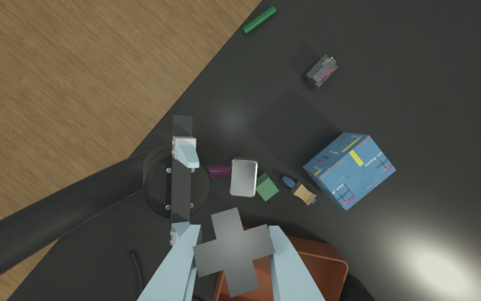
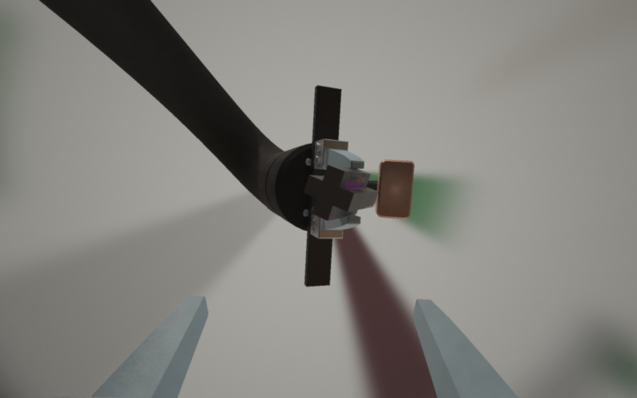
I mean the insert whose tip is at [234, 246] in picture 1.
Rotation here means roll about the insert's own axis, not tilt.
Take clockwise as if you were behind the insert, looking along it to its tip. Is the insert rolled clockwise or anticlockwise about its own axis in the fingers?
Anticlockwise
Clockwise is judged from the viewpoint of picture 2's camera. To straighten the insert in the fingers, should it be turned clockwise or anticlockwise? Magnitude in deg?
Anticlockwise, 17°
